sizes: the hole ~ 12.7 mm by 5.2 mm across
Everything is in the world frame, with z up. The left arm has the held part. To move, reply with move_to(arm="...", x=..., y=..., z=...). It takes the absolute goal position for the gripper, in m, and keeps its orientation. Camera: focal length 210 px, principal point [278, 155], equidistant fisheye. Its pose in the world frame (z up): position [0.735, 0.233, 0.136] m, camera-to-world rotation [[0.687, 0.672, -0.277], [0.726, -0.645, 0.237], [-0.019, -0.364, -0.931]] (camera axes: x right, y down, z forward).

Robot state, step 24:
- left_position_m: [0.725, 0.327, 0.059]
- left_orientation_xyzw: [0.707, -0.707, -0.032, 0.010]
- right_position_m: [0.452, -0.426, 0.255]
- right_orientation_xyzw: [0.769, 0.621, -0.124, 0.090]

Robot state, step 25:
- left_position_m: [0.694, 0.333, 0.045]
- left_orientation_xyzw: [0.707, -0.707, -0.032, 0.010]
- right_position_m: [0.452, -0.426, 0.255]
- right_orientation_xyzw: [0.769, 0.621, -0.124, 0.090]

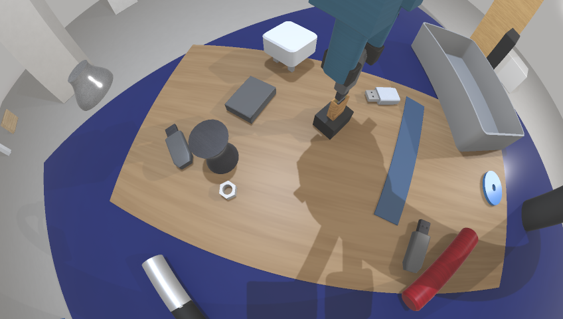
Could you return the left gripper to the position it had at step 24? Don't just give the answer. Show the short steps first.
Now at [0.694, 0.333, 0.045]
Move by [0.031, -0.006, 0.014]
x: 0.694 + 0.031 = 0.725
y: 0.333 - 0.006 = 0.327
z: 0.045 + 0.014 = 0.059
Answer: move_to(arm="left", x=0.725, y=0.327, z=0.059)

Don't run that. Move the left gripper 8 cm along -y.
move_to(arm="left", x=0.694, y=0.253, z=0.045)

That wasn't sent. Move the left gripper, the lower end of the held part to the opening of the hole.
move_to(arm="left", x=0.694, y=0.333, z=0.042)
